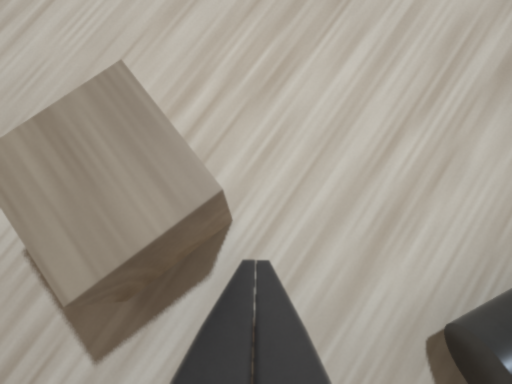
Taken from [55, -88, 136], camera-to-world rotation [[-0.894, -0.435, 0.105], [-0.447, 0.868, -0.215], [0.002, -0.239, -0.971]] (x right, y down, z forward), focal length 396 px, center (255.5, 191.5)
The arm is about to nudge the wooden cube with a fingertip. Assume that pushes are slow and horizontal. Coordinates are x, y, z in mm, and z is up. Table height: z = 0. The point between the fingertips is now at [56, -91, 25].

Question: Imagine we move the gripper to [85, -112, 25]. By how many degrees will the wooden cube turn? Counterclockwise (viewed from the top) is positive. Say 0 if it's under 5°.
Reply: 28

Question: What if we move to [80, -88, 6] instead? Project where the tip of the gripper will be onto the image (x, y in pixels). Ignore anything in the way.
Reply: [185, 251]

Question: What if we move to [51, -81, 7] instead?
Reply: [254, 315]
